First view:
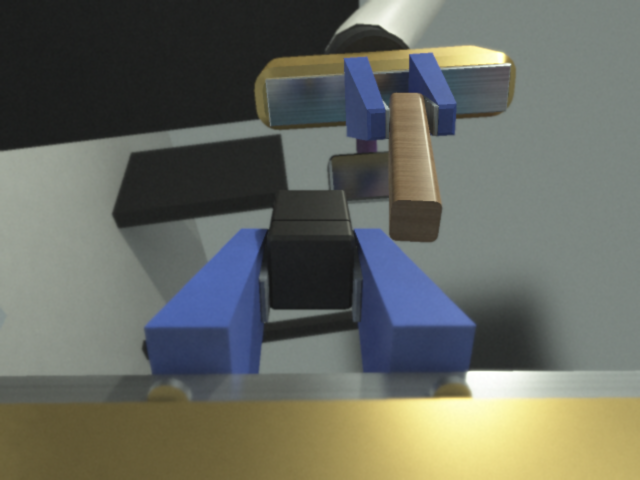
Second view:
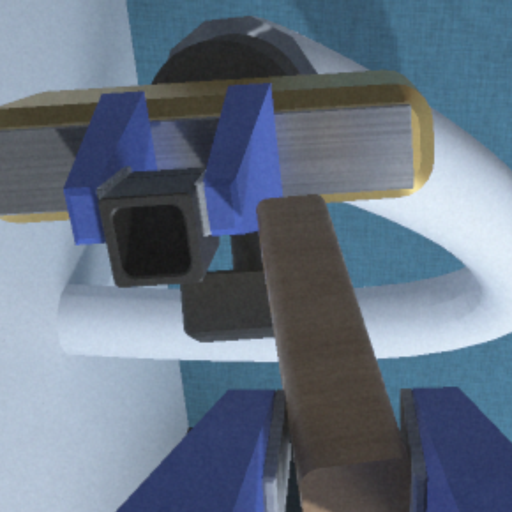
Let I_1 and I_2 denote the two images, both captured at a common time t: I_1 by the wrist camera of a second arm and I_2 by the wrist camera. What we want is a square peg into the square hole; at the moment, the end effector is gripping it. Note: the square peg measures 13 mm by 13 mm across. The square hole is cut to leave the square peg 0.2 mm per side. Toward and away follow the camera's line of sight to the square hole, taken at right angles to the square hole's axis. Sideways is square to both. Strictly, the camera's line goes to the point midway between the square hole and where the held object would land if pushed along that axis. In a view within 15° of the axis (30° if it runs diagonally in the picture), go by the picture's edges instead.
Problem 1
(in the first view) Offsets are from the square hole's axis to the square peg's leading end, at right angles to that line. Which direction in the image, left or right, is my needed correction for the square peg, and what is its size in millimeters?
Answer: Left, 26 mm
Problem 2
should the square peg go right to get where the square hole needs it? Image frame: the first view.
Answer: no
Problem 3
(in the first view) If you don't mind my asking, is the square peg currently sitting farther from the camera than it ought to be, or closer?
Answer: farther
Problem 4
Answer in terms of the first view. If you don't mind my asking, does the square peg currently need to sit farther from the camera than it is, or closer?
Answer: closer
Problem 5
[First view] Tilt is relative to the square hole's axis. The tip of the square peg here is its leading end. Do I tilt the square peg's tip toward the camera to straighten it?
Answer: Yes.
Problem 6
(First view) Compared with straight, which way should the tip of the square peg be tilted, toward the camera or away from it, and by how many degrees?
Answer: Toward the camera, 9°
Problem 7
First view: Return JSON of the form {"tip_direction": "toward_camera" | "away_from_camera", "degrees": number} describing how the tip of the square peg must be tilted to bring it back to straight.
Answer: {"tip_direction": "toward_camera", "degrees": 9}
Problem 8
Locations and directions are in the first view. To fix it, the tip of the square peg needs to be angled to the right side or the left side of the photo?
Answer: It needs to be angled to the right side.
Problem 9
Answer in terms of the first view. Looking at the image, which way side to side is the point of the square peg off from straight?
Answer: Left
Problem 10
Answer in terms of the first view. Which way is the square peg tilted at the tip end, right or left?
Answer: Left
